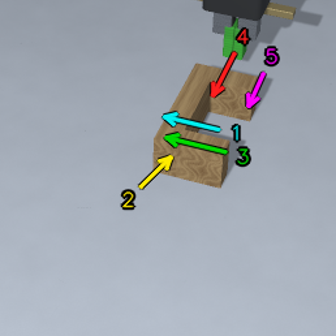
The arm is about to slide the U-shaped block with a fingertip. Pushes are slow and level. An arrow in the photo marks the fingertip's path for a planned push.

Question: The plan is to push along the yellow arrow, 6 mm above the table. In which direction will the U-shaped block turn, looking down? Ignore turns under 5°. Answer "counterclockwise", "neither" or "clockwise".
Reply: neither
